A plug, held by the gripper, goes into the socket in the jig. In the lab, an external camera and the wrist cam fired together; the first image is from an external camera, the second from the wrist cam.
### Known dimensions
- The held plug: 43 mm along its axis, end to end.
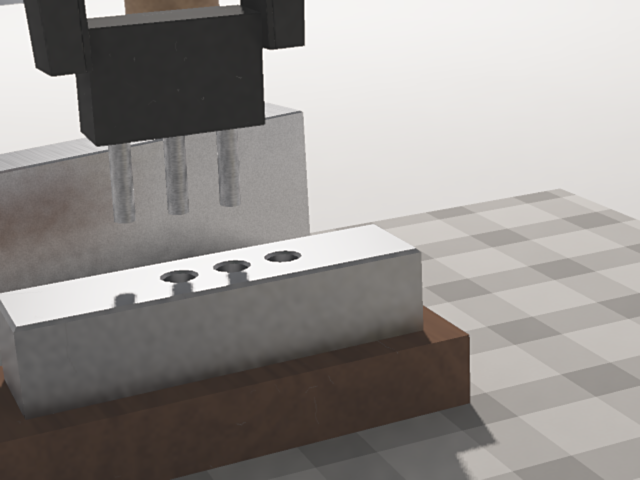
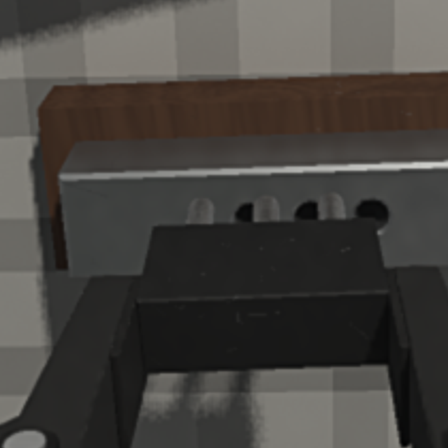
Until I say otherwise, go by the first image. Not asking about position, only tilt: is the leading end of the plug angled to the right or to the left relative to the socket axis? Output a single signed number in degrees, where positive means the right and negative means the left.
-1.5
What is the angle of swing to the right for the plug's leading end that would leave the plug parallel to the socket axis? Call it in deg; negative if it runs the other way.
1.5
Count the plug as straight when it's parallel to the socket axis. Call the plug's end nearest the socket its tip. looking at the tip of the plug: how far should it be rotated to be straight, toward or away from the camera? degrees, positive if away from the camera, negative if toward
-2.1°
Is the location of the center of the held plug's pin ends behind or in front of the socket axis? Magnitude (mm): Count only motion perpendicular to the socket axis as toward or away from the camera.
Behind, 5.2 mm
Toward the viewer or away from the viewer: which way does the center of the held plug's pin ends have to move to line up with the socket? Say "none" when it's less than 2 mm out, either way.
Toward
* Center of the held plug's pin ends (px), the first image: (178, 211)
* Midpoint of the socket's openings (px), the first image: (231, 266)
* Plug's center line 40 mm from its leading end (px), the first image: (167, 28)
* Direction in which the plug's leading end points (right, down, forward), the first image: [0.02, 0.94, 0.34]
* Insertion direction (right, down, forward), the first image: [0.05, 0.95, 0.31]
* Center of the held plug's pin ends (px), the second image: (266, 206)
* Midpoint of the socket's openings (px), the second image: (311, 219)
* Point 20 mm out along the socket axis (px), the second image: (313, 265)
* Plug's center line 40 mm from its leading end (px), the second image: (264, 324)
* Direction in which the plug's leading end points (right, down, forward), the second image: [-0.01, -0.37, 0.93]
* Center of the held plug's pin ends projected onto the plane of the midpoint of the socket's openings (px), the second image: (267, 182)
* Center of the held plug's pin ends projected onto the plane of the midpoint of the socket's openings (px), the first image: (183, 262)
